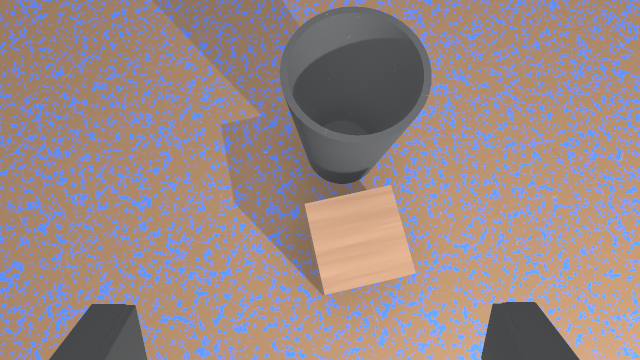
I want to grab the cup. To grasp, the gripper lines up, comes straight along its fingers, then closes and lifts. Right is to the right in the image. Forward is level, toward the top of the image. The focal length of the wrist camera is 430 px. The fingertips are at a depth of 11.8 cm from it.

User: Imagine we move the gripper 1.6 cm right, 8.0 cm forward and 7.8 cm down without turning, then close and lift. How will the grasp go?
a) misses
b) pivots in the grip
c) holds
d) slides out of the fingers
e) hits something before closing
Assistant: d

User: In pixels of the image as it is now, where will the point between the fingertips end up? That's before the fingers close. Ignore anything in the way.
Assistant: [346, 150]

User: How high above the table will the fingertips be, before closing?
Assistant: 8.2 cm
